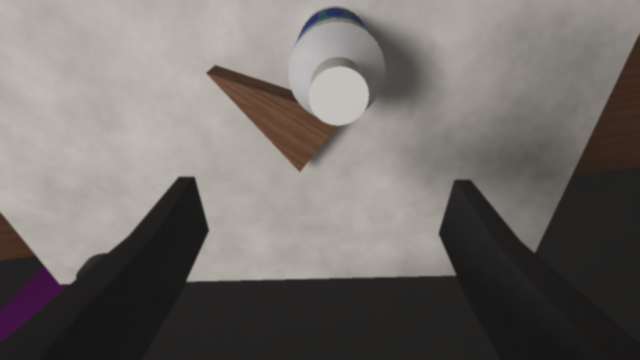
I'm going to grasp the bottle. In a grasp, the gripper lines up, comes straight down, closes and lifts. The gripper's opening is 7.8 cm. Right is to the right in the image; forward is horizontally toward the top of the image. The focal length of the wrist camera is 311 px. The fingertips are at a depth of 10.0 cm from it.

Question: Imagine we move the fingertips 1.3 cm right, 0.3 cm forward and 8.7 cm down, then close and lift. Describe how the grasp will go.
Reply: It's held firmly, and lifts cleanly.

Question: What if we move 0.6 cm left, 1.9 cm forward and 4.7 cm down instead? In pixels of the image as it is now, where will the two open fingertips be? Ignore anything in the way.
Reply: [215, 98] and [404, 100]

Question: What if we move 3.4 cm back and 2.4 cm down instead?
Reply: [236, 231] and [410, 234]
